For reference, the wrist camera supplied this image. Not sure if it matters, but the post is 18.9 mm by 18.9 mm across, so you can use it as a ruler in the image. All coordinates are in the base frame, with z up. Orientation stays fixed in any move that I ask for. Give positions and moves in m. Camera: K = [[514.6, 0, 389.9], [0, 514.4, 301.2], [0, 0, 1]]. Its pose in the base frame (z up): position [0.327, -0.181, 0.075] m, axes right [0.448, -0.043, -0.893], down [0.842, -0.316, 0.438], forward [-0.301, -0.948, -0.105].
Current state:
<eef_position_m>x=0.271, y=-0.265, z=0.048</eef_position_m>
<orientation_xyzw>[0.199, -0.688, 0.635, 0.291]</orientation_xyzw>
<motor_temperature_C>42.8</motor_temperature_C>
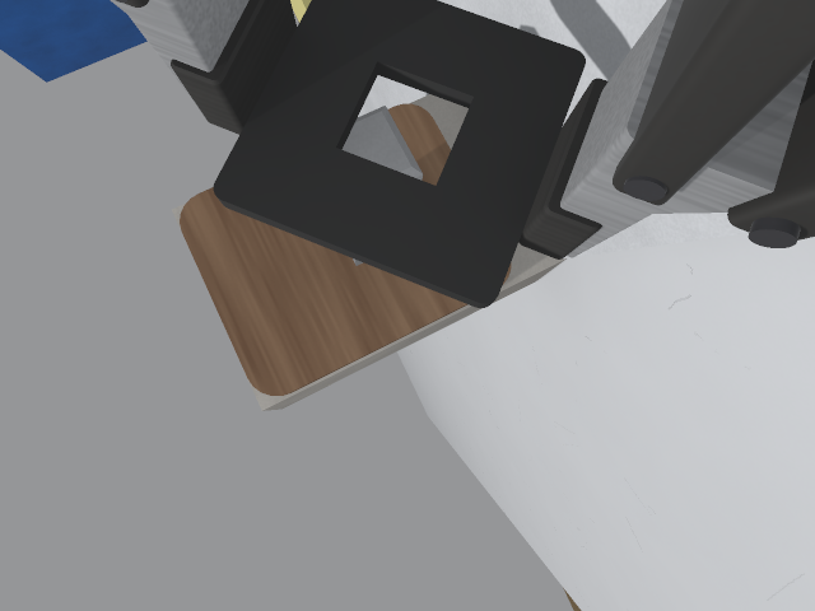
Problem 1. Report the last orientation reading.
[0.199, -0.688, 0.635, 0.291]
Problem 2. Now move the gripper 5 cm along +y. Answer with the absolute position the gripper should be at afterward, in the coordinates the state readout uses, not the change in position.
x=0.271, y=-0.215, z=0.048
